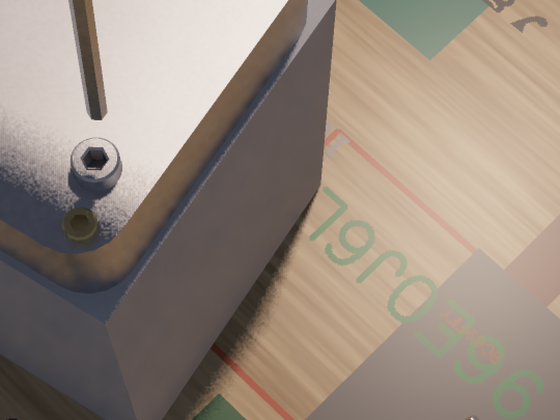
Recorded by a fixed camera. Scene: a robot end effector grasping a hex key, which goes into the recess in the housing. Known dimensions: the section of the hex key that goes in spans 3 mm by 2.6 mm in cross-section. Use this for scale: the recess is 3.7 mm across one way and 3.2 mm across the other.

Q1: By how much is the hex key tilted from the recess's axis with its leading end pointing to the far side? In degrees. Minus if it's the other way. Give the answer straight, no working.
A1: -4
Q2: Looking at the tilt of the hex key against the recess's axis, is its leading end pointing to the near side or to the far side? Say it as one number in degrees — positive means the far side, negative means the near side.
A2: -4
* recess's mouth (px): [94, 158]
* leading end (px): [97, 112]
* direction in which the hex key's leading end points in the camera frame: [-0.05, 0.43, 0.90]
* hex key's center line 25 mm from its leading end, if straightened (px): [75, 21]
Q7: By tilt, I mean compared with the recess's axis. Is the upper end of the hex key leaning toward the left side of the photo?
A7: No
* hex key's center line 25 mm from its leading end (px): [81, 8]
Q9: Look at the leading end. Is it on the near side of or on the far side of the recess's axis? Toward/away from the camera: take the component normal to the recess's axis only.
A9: far side
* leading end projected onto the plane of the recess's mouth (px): [105, 148]
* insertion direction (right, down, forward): [-0.02, 0.35, 0.94]
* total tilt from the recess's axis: 5°
